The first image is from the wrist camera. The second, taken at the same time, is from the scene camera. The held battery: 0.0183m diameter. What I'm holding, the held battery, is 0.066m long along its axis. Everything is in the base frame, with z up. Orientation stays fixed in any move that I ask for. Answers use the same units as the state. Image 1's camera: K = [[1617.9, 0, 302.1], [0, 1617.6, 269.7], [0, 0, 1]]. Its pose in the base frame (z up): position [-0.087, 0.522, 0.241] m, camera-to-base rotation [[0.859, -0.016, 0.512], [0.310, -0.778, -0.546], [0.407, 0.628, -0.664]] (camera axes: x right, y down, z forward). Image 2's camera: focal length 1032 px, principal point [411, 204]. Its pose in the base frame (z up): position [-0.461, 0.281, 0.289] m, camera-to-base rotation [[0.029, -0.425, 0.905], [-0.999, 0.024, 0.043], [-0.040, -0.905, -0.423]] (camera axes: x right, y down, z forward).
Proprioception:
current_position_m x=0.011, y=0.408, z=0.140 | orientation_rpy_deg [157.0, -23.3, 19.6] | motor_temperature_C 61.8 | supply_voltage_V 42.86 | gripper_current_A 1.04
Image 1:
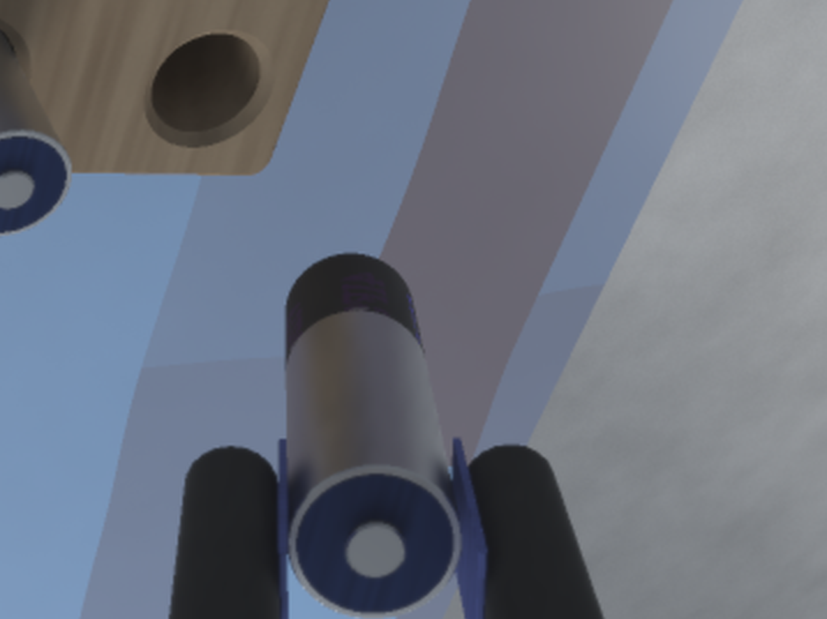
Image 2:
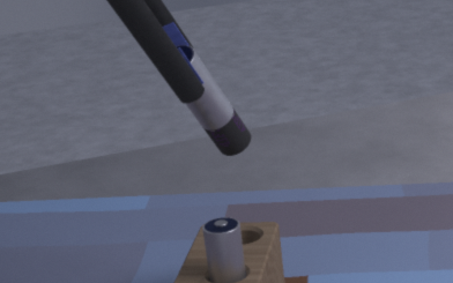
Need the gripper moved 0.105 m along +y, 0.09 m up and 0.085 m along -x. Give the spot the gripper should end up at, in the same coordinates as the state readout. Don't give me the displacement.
x=-0.074, y=0.513, z=0.230
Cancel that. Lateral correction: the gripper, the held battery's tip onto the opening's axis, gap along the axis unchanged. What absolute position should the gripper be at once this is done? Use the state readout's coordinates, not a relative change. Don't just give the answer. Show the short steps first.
Now at x=0.011, y=0.408, z=0.140
Move by x=0.000, y=0.002, z=0.000
x: 0.011 + 0.000 = 0.011
y: 0.408 + 0.002 = 0.410
z: 0.140 + 0.000 = 0.140
Answer: x=0.011, y=0.410, z=0.140
